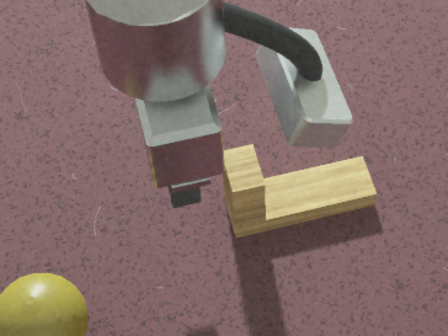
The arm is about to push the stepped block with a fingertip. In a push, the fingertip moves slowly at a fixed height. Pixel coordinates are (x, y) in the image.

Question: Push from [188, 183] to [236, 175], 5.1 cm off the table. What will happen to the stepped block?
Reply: It slides along with almost no turn.

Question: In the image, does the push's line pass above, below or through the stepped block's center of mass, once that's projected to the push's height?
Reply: Through it

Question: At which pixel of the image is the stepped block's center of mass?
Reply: [278, 192]

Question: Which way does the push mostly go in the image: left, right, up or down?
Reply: right
